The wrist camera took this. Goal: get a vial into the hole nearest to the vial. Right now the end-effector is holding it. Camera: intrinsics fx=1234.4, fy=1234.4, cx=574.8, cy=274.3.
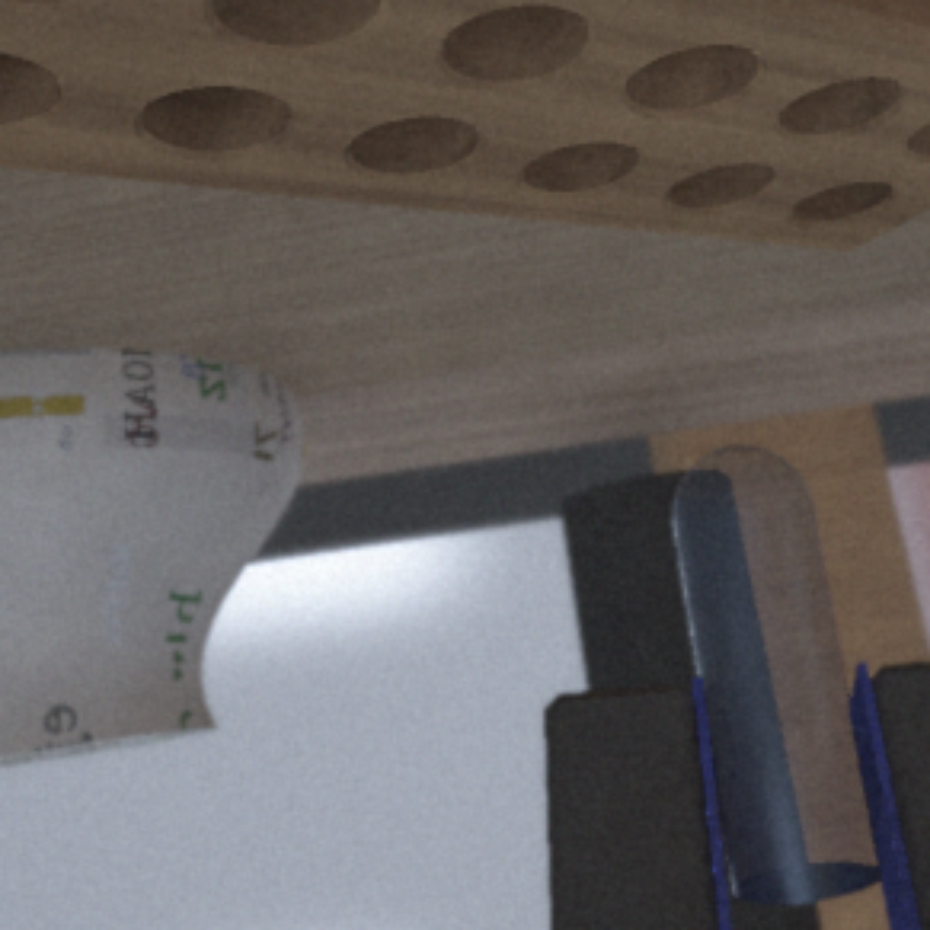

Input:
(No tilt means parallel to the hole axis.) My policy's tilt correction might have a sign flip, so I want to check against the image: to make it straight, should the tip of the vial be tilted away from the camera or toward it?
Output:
The tip should be tilted away from the camera.
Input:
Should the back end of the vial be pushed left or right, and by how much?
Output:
Right, 2°
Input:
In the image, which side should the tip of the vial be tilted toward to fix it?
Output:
Left
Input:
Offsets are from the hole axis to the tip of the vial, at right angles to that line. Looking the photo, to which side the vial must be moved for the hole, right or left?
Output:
Right
